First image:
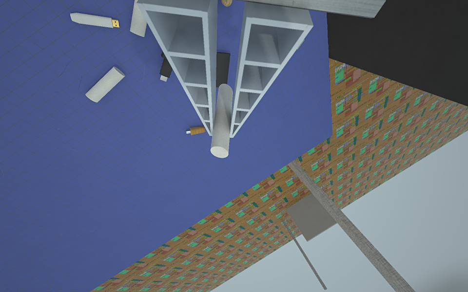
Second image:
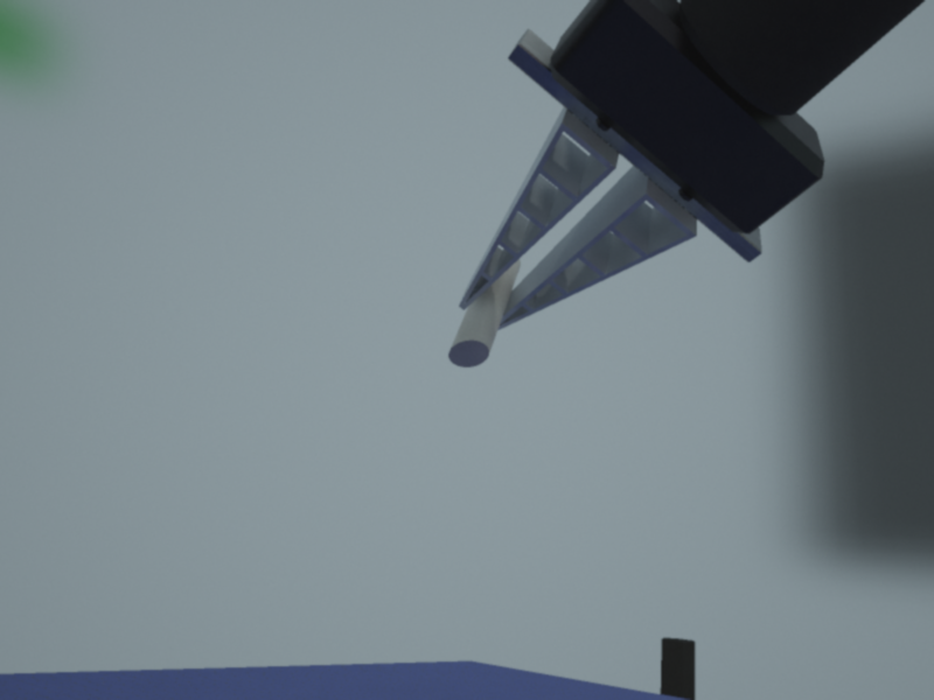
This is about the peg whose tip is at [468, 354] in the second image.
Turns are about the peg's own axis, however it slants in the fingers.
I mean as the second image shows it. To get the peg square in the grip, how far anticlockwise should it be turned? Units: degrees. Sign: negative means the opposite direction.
18
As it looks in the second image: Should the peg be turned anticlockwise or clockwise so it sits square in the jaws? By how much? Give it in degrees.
18° anticlockwise
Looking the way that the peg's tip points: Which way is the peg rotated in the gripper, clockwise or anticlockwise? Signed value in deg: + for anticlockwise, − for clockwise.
18
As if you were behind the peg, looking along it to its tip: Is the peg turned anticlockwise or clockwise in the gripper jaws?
Anticlockwise
